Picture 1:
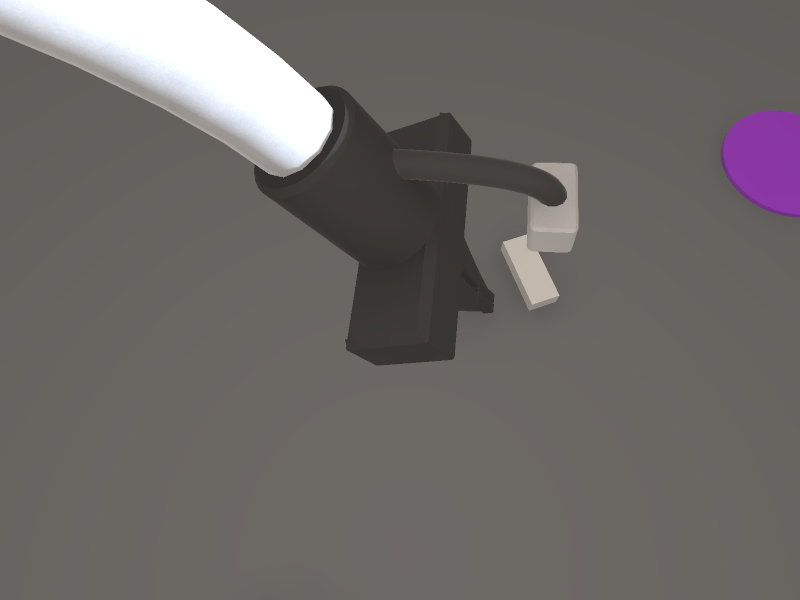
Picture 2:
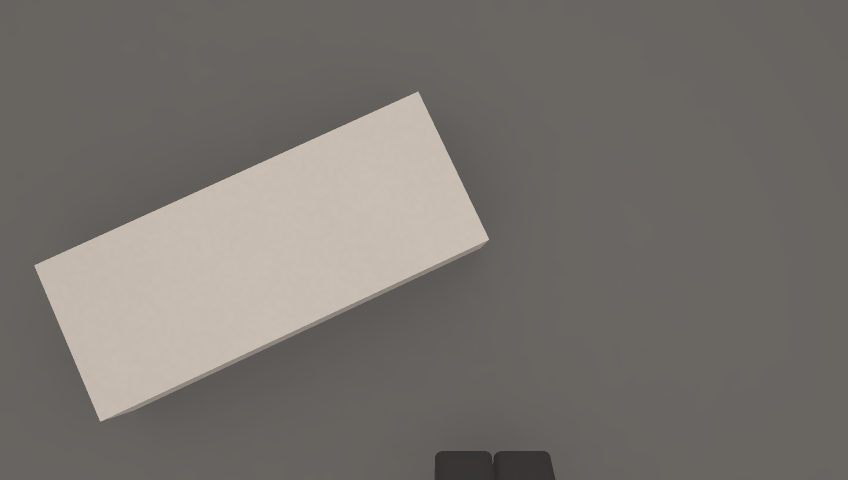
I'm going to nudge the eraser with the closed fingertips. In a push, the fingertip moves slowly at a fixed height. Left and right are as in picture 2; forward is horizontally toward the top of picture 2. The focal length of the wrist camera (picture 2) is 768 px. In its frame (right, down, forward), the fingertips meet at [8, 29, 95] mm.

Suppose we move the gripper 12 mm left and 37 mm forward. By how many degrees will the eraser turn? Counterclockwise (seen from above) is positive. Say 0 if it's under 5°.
32

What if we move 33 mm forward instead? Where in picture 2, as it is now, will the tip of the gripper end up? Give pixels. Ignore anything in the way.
[488, 207]
